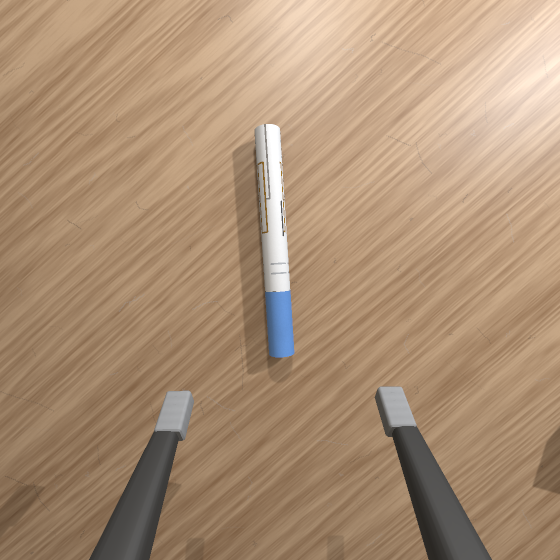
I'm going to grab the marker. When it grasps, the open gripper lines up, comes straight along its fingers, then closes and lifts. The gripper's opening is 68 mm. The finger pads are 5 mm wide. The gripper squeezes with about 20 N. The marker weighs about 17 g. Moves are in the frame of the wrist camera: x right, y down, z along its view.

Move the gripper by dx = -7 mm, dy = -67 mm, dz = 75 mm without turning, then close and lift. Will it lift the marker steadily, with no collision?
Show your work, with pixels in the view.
Open fingertips: (217, 242) and (325, 240)
Their height above the table: 8 mm
Way in: clear.
The fingers overlap it by 12 mm from their tips.
Width at the pads: 15 mm
Once gripped, the pads press on it head-on.
Weight: about 17 g
Center of mass: (274, 244)
The pads can hold that.
Answer: Yes

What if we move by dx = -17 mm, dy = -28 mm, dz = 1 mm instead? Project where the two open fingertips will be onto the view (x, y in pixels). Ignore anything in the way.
(147, 320) and (329, 316)

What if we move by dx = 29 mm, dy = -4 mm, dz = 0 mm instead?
(271, 385) and (454, 381)

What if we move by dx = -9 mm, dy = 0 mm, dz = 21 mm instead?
(186, 377) and (339, 374)

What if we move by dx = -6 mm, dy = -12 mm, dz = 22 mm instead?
(194, 348) and (345, 345)
